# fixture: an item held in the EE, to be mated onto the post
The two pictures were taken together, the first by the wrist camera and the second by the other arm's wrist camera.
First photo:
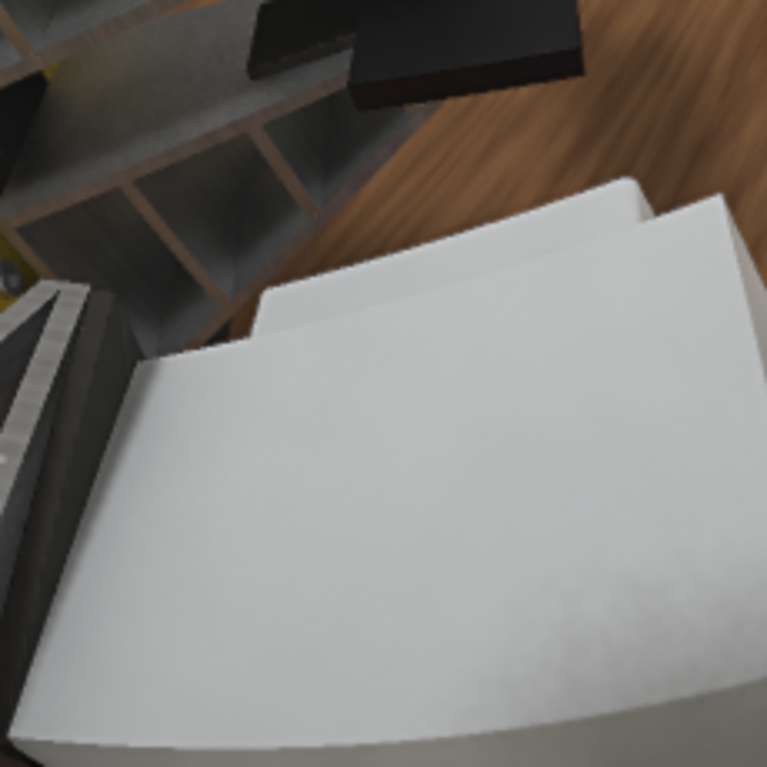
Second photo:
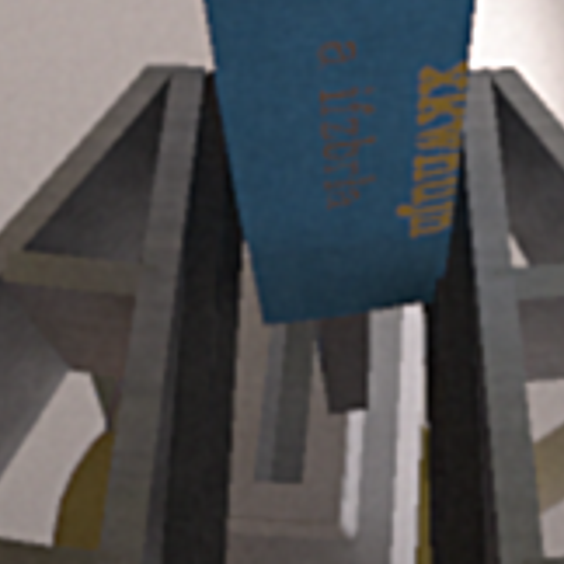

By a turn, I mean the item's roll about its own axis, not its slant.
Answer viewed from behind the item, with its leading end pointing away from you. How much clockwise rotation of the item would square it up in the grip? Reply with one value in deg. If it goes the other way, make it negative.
26
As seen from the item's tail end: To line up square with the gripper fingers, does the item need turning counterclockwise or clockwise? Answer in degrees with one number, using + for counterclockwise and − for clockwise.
-26
